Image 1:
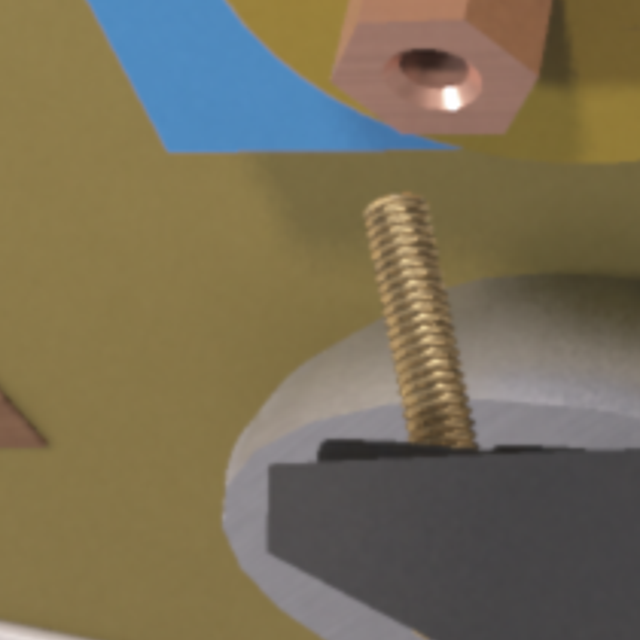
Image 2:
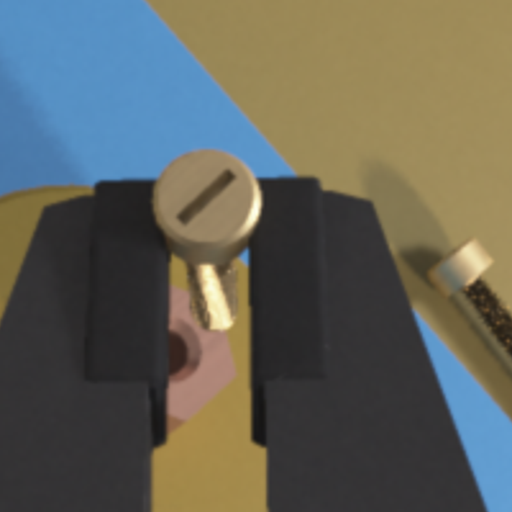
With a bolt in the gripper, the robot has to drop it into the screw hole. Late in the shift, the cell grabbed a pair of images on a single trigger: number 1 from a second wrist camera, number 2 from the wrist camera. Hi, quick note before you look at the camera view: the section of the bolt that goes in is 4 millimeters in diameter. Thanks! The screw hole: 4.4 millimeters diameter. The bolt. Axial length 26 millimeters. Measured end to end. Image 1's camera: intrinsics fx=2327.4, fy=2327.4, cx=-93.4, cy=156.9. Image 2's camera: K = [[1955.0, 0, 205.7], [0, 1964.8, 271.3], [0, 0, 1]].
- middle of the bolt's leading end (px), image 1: [395, 207]
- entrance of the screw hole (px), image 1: [432, 79]
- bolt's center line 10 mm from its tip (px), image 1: [426, 361]
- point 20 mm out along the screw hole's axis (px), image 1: [375, 351]
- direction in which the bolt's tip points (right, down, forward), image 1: [-0.09, -0.89, 0.44]
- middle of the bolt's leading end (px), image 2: [214, 309]
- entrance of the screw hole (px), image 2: [168, 348]
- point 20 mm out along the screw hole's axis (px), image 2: [255, 274]
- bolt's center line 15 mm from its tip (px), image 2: [209, 248]
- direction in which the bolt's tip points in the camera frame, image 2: [0.03, 0.33, 0.94]
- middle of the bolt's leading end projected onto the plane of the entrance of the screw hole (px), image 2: [173, 344]
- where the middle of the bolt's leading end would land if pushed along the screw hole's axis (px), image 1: [422, 79]
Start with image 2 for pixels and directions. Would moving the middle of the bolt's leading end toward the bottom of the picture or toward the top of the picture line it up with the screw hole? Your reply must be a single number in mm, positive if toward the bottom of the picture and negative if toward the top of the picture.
0
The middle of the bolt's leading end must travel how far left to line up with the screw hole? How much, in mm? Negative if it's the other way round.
0
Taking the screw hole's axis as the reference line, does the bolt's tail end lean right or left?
left
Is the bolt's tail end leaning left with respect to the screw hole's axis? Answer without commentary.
yes
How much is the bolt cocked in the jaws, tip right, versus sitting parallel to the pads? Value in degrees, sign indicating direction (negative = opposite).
0
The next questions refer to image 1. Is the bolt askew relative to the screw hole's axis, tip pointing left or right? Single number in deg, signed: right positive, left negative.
-21
